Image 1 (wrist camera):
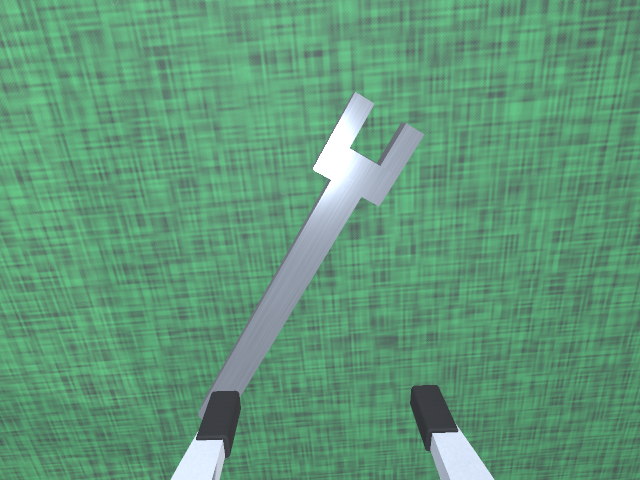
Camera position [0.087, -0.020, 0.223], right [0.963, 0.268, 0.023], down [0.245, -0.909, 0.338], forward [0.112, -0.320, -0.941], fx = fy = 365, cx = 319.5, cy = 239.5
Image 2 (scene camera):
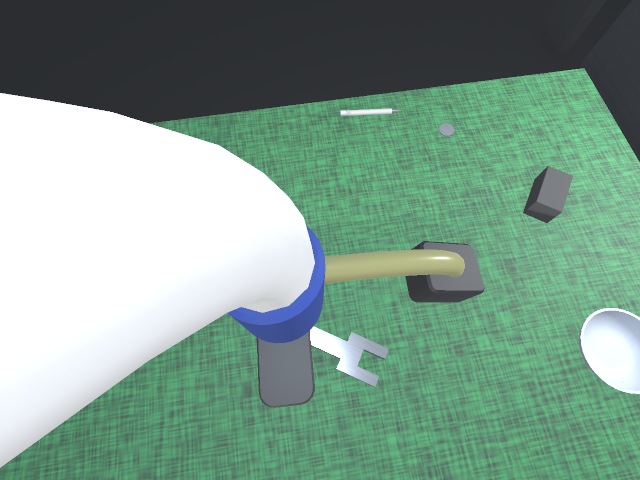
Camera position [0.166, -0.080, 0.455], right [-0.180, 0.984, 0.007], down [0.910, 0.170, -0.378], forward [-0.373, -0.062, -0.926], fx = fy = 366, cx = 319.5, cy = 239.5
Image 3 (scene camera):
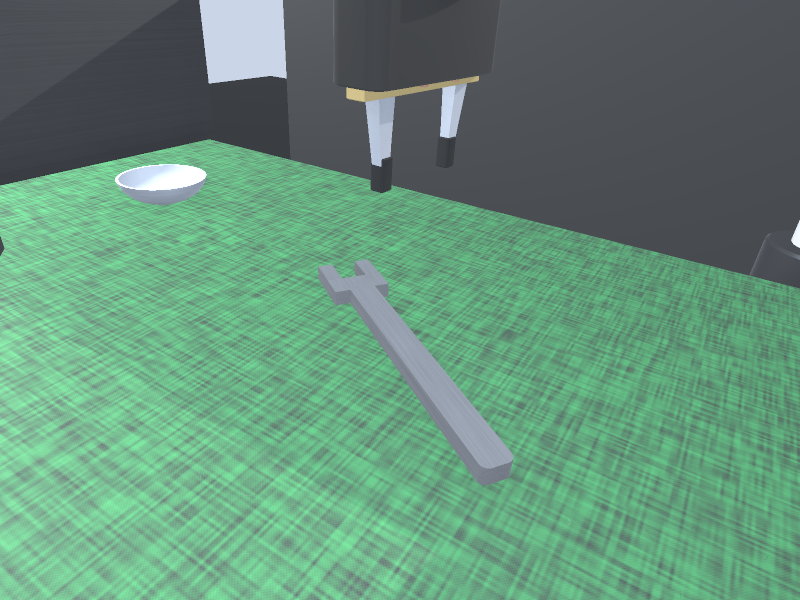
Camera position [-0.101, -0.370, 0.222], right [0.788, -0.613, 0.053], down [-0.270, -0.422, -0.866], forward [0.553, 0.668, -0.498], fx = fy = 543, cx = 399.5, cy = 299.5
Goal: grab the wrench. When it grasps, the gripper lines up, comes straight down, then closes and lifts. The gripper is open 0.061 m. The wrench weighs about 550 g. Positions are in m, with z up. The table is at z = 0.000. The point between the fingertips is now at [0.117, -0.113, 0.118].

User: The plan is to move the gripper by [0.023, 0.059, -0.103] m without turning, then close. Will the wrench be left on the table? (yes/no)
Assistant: yes

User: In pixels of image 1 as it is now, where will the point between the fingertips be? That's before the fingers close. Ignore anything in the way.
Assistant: [385, 194]

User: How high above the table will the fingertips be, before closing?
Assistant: 0.016 m

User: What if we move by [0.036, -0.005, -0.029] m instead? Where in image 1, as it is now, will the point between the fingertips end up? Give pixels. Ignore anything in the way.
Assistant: [397, 374]

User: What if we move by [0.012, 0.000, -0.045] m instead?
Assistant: [346, 333]

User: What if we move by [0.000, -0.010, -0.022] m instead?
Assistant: [317, 377]

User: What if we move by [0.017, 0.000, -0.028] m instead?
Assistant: [359, 357]

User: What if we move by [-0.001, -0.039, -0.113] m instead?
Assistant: [301, 318]

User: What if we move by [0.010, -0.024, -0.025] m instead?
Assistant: [330, 402]

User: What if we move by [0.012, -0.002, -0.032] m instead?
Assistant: [348, 353]
